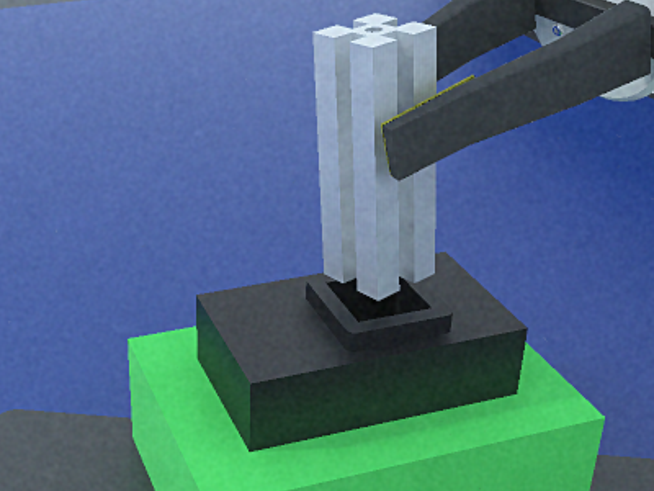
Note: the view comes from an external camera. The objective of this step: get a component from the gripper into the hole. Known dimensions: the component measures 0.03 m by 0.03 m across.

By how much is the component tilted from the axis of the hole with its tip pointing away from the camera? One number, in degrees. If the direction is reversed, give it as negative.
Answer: -1
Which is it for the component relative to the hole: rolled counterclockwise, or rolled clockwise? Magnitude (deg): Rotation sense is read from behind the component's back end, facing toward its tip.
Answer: Counterclockwise, 18°
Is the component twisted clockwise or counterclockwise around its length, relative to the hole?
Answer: Counterclockwise
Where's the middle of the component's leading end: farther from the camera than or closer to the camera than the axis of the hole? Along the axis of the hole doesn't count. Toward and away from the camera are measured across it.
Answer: Farther
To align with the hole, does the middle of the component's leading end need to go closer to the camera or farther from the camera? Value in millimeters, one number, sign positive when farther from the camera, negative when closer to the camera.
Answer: -2.5
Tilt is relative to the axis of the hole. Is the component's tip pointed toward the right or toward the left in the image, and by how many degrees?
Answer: Toward the right, 5°
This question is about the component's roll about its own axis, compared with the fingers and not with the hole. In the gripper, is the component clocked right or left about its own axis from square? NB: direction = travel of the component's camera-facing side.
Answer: Right
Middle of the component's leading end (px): (378, 273)
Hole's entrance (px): (377, 295)
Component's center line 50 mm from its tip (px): (376, 153)
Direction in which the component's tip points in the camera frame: [0.09, 0.88, 0.46]
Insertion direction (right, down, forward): [0.01, 0.87, 0.50]
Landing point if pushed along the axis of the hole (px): (377, 291)
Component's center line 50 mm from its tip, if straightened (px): (388, 154)
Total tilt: 5°
